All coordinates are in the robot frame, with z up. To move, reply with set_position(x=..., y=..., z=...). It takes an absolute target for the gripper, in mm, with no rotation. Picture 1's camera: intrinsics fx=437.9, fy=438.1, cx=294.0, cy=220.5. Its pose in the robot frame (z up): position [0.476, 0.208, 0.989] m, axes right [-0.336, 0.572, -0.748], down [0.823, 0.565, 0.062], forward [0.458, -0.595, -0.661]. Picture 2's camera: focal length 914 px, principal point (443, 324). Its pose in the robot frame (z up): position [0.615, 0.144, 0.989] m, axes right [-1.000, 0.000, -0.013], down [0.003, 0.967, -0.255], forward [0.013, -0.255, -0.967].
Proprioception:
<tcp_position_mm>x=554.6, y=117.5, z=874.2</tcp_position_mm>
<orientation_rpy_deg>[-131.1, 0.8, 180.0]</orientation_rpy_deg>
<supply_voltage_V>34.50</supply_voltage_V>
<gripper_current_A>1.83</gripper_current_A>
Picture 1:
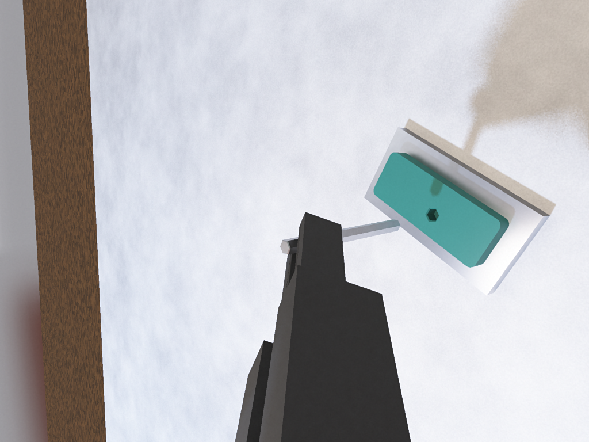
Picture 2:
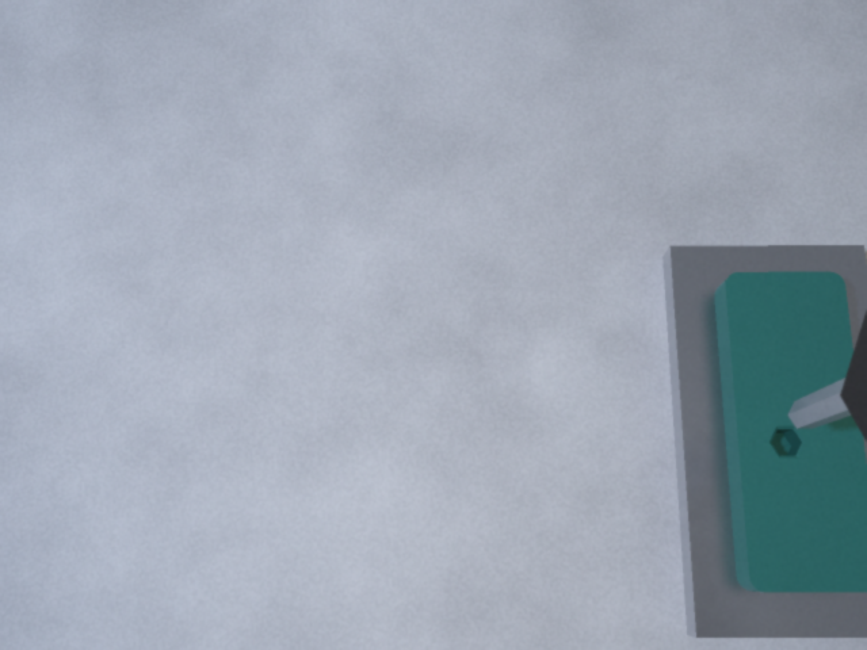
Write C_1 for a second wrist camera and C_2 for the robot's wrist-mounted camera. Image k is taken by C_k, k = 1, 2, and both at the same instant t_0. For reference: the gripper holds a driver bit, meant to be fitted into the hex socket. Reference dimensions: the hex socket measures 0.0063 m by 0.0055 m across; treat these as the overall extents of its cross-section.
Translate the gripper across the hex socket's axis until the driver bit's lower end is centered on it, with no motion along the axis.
set_position(x=549.4, y=119.3, z=874.2)
